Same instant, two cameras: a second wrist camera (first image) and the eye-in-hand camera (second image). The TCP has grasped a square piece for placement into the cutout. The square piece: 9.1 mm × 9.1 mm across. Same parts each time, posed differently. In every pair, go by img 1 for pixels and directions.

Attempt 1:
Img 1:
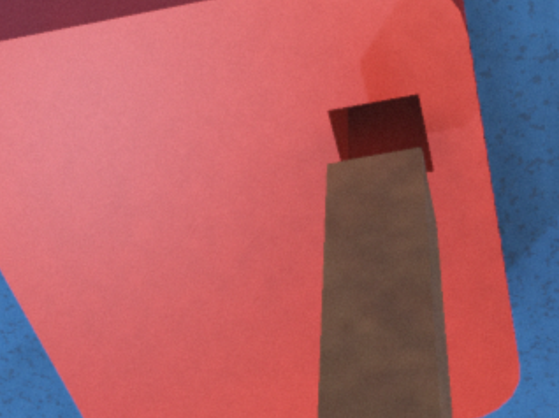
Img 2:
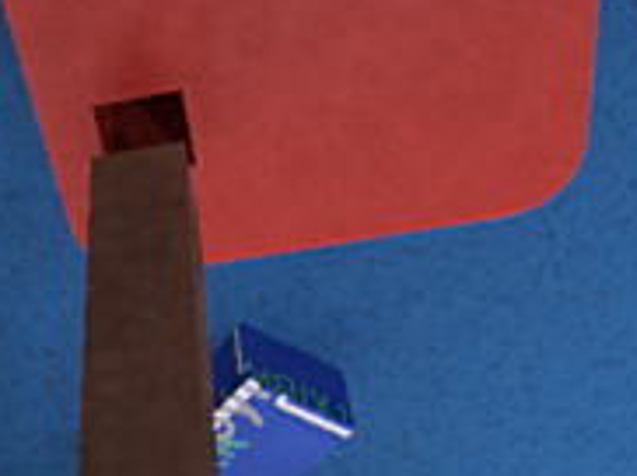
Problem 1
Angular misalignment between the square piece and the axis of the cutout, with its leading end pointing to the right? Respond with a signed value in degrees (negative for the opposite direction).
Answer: 0
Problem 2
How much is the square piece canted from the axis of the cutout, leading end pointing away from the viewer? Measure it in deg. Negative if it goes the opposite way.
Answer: 0
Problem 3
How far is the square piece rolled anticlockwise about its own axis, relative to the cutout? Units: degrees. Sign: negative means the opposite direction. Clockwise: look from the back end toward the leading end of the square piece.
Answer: 0
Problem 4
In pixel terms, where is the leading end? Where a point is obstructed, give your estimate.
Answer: (383, 191)
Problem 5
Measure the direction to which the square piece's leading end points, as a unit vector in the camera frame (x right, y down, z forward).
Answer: [-0.02, -0.70, 0.72]

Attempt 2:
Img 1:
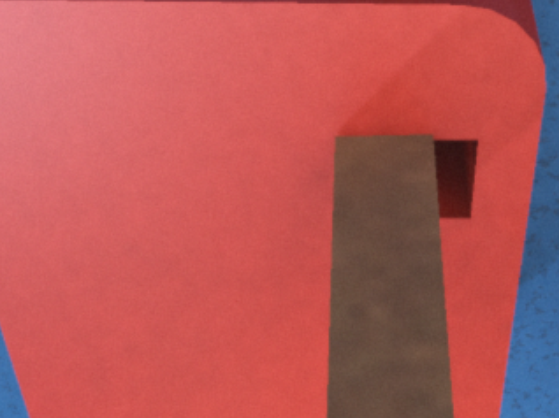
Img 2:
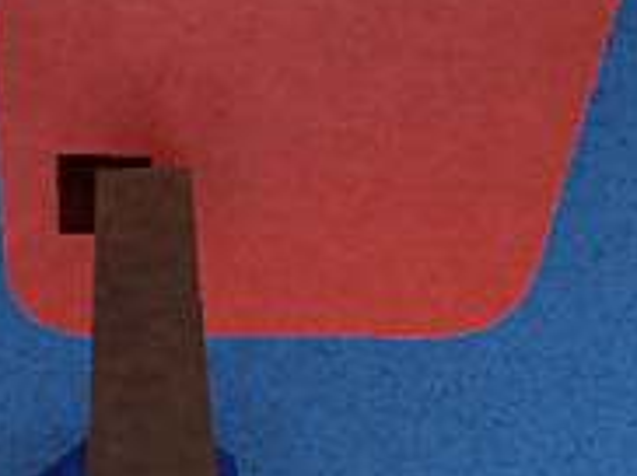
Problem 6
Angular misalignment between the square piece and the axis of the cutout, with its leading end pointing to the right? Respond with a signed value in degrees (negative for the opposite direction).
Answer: 0
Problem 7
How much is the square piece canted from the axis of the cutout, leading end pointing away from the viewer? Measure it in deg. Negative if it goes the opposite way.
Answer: 0
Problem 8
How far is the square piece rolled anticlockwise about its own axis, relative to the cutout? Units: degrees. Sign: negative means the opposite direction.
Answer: 2
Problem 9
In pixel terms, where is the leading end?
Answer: (384, 172)
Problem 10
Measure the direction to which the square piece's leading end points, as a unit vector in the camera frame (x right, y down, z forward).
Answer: [-0.01, -0.73, 0.69]

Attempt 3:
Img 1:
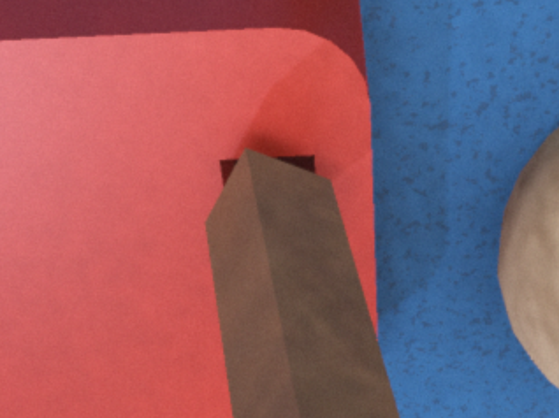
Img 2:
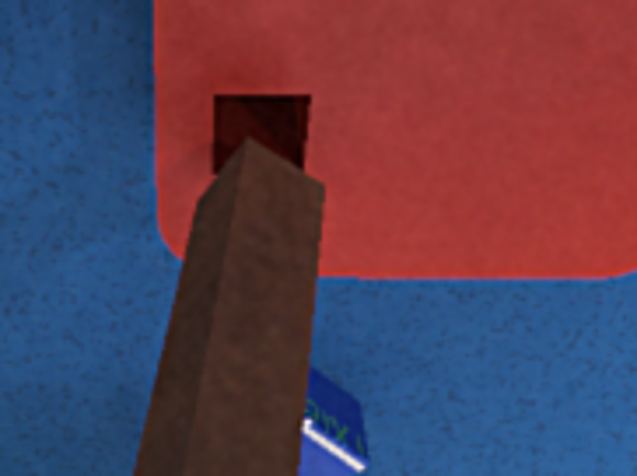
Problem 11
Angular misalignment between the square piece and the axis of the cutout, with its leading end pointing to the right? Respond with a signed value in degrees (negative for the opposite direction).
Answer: -8
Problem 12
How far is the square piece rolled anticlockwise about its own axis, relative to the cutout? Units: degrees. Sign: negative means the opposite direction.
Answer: -31
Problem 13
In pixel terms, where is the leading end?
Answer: (267, 198)
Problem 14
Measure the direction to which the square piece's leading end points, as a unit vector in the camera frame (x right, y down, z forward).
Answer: [-0.20, -0.68, 0.70]

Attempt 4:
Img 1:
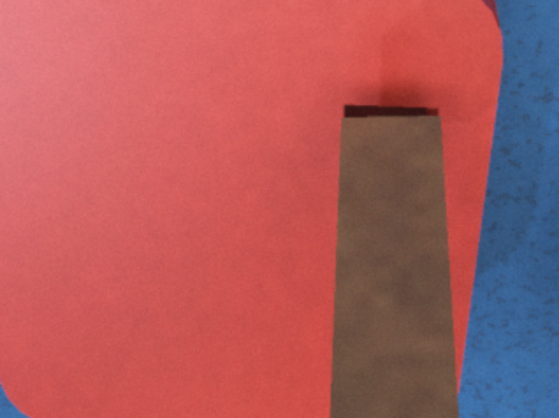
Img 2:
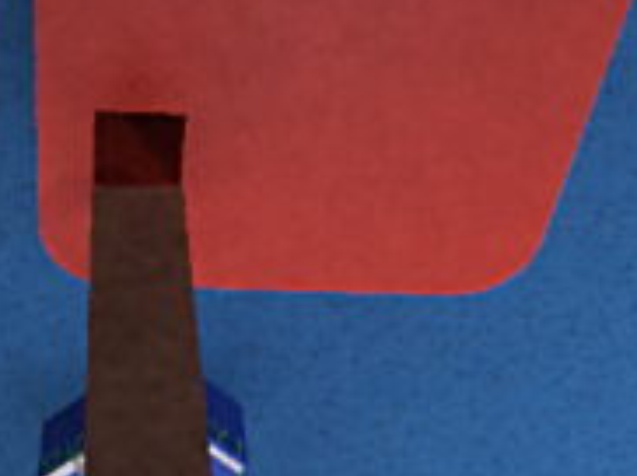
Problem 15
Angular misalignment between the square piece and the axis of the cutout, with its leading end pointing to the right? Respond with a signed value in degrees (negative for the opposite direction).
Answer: 1
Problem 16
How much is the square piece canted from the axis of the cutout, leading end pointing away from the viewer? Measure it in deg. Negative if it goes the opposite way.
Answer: -5
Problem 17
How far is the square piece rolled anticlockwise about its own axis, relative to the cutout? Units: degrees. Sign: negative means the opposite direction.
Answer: 4
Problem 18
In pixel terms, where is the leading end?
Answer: (391, 153)
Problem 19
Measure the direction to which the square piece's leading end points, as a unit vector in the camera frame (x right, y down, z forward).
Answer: [0.00, -0.75, 0.66]

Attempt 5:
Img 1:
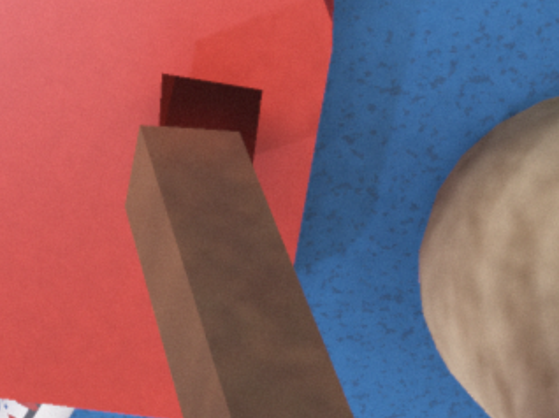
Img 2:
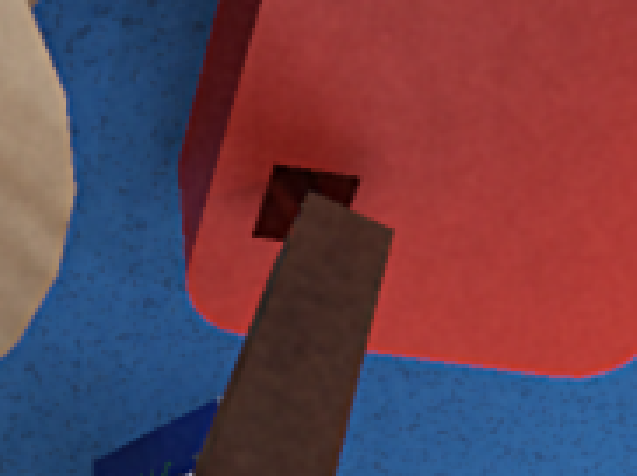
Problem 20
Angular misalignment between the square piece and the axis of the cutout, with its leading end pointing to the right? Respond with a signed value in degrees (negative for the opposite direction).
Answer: -18
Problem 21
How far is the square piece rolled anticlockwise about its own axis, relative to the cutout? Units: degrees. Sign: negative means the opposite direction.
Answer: -7
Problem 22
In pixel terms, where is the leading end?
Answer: (180, 166)
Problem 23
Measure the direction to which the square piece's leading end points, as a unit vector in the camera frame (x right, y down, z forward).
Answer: [-0.32, -0.72, 0.61]
